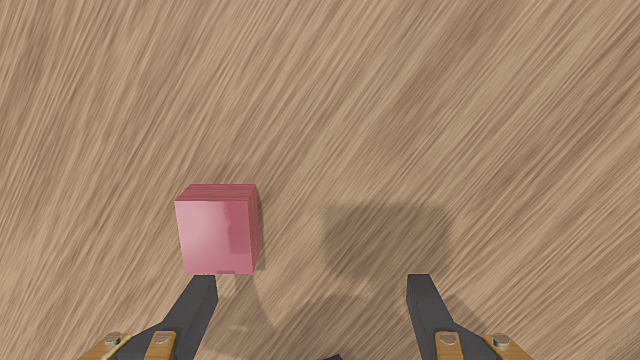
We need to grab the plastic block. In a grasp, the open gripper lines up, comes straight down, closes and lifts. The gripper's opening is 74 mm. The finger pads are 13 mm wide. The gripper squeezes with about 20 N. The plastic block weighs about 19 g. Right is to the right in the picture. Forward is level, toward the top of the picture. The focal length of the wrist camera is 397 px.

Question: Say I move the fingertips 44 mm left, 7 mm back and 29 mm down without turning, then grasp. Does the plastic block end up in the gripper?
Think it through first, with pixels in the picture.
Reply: Open fingertips: [143, 261] and [299, 260]
Their height above the table: 11 mm
Way in: clear.
The fingers overlap it by 9 mm from their tips.
Width at the pads: 30 mm
Once gripped, the pads press on it head-on.
Weight: about 19 g
Center of mass: [220, 228], 16 mm horizontally from the middle of where it's gripped
The pads can hold that.
Answer: Yes

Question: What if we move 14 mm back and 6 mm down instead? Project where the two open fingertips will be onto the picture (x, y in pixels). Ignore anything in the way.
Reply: [223, 307] and [401, 307]
